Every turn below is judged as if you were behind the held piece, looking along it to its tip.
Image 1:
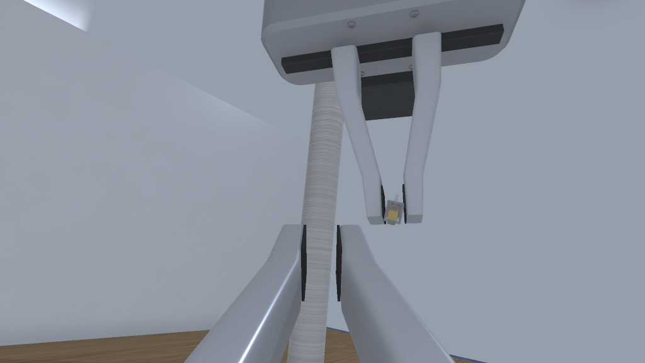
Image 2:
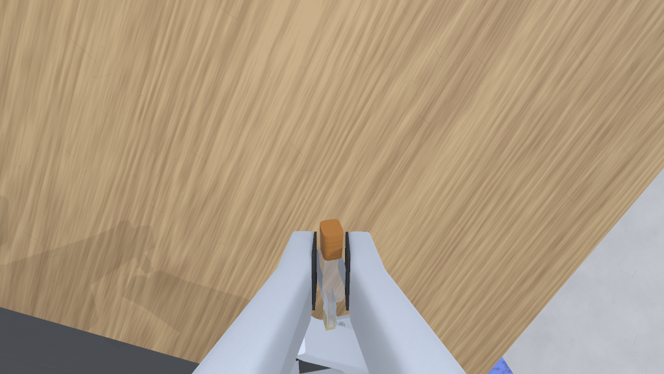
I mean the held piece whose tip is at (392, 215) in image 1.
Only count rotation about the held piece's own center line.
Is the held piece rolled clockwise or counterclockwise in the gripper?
Counterclockwise
